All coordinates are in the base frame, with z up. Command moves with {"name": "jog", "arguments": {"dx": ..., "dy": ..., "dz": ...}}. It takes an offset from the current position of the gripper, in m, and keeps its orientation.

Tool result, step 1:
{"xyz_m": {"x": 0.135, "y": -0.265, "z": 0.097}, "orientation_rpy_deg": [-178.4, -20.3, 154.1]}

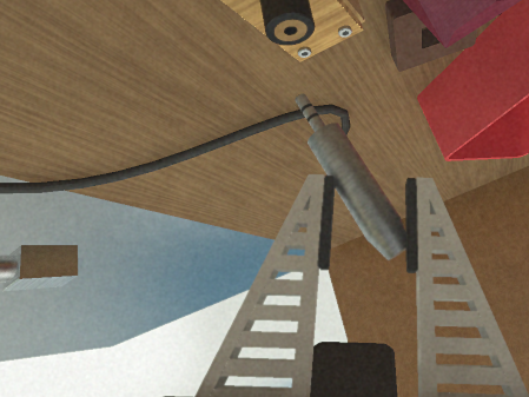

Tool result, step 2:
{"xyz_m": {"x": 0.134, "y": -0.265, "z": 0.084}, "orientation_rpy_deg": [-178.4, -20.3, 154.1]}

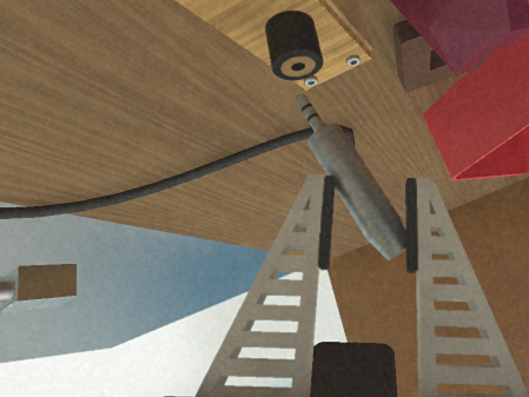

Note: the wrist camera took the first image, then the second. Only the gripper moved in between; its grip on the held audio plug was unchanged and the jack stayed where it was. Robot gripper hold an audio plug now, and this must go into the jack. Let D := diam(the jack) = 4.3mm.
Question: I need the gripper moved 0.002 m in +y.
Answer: {"name": "jog", "arguments": {"dx": 0.000, "dy": 0.002, "dz": 0.000}}
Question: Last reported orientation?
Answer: [-178.4, -20.3, 154.1]
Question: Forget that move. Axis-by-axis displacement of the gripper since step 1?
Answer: {"x": -0.001, "y": 0.000, "z": -0.013}
